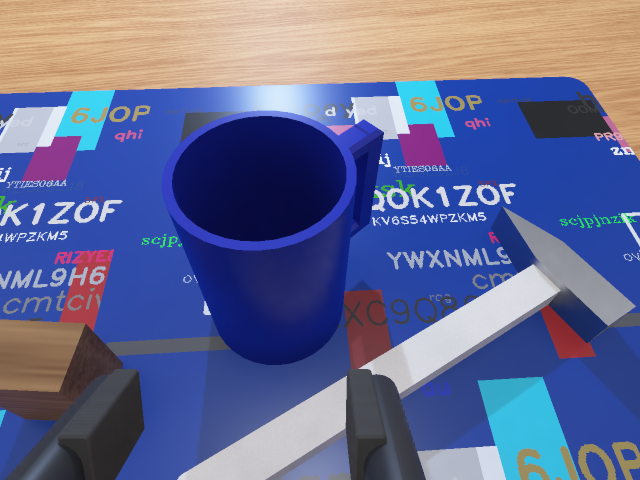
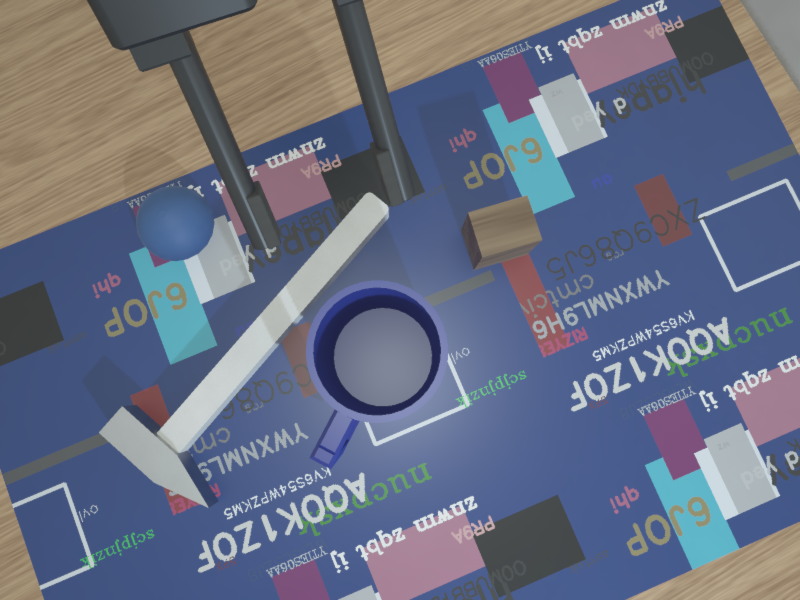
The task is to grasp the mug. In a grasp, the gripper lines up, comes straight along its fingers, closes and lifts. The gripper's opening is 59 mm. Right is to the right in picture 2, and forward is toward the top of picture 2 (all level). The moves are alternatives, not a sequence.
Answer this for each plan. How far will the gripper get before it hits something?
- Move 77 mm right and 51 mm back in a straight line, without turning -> About 43 mm
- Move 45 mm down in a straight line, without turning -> All the way
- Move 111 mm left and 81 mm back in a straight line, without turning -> All the way
